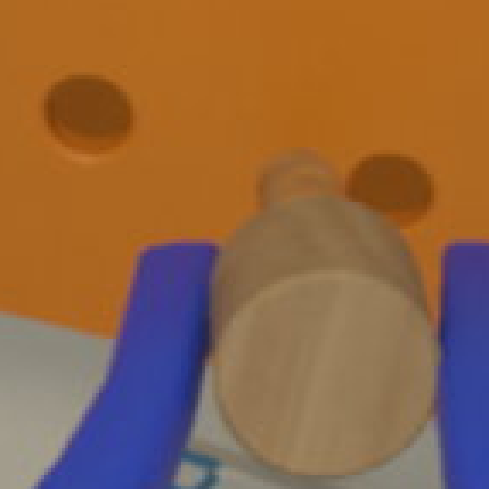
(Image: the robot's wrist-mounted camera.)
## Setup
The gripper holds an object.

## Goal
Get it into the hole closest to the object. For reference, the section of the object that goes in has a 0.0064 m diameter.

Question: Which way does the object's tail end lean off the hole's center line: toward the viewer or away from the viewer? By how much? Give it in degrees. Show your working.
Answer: Tip at [298, 188]
30 mm back along its center line: [323, 346]
If it were straight, that would be at [264, 396]
The difference has a component of 52.9 px toward the viewer
At about 12.79 px/mm, that's 52.9 / 12.79 = 4.1 mm
Its tail end leans asin(4.1 / 30) = 8° that way, so its tip points away from the viewer
Final answer: Toward, 8 degrees
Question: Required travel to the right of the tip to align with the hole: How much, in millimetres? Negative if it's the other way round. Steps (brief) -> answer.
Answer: Tip at [298, 188], hole at [388, 196]
Gap along the axis ≈ 5.3 mm
Pushed straight in, it lands at [303, 157]
Its miss has a component of 89.2 px to the left
Scale that way ≈ 12.59 px/mm
Offset = 89.2 / 12.59 = 7.1 mm
Final answer: +7.1
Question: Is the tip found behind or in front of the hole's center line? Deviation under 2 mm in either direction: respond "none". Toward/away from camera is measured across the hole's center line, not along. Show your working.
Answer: Tip at [298, 188], hole at [388, 196]
Gap along the axis ≈ 5.3 mm
Pushed straight in, it lands at [303, 157]
Its miss has a component of 28.2 px toward the viewer
Scale that way ≈ 11.14 px/mm
Offset = 28.2 / 11.14 = 2.5 mm
Final answer: In front
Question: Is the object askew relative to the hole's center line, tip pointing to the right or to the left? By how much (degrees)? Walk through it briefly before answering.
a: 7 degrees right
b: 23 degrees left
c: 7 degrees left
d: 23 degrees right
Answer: Tip at [298, 188]
30 mm back along its center line: [323, 346]
If it were straight, that would be at [264, 396]
The difference has a component of 52.7 px to the right
At about 15.15 px/mm, that's 52.7 / 15.15 = 3.5 mm
Its tail end leans asin(3.5 / 30) = 7° that way, so its tip points to the left
Final answer: c
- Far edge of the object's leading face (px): [294, 226]
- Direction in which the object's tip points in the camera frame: [-0.13, -0.38, 0.92]
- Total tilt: 10 degrees
